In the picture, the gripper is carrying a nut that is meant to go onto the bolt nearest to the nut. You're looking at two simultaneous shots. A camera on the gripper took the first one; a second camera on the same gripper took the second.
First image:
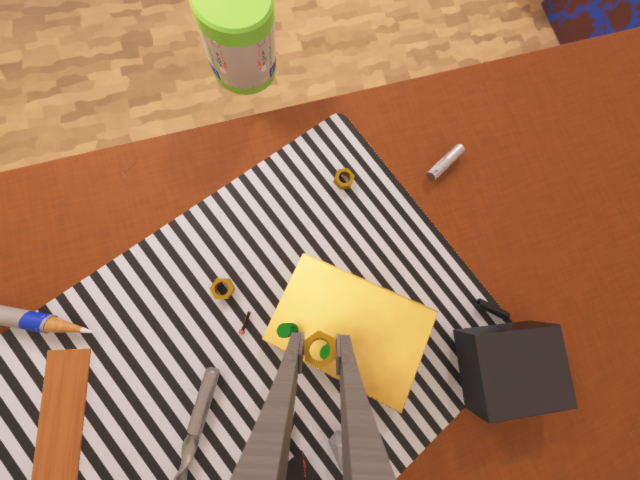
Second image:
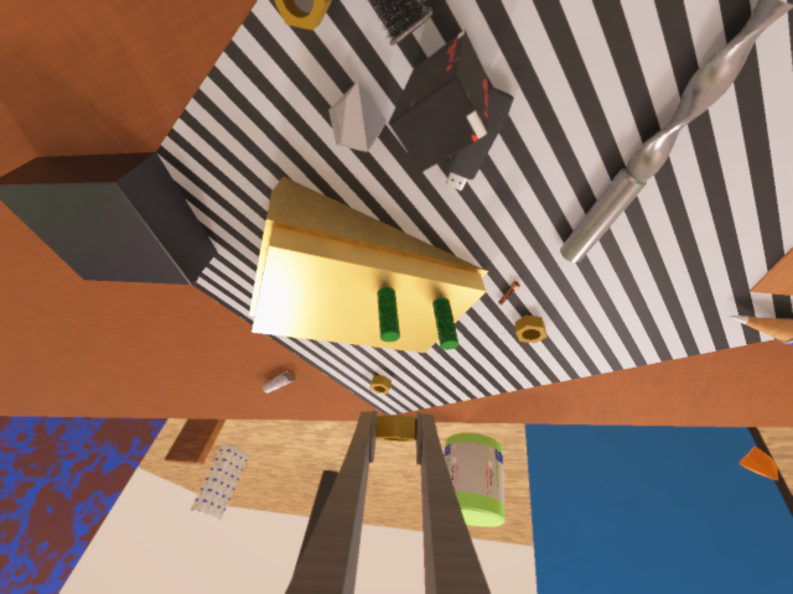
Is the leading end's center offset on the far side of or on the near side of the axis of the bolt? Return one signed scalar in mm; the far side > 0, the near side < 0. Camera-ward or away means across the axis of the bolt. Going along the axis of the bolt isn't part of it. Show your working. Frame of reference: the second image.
Leading end at (397, 417), bolt at (390, 337)
Gap along the axis ≈ 35.9 mm
Pushed straight on, it lands at (390, 342)
Its miss has a component of 4.9 px to the far side
Scale that way ≈ 1.03 px/mm
Offset = 4.9 / 1.03 = 4.8 mm
Answer: 4.8

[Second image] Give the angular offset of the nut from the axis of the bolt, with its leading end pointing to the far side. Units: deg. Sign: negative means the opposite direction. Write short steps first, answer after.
Leading end at (397, 417)
10 mm back along its center line: (395, 443)
If it were straight, that would be at (399, 442)
The difference has a component of 1.0 px to the far side
At about 0.63 px/mm, that's 1.0 / 0.63 = 1.6 mm
Its rear end leans asin(1.6 / 10) = 9° that way, so its leading end points to the near side
Answer: -9
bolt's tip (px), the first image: (326, 353)
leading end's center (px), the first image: (319, 350)
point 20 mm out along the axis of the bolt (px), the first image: (323, 356)
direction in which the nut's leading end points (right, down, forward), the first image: [0.00, 0.42, 0.91]
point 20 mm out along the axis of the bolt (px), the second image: (393, 377)
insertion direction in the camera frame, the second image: [-0.09, -0.81, 0.59]
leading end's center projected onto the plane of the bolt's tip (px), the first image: (327, 345)

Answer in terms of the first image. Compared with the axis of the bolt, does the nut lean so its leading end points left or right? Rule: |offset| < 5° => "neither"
left
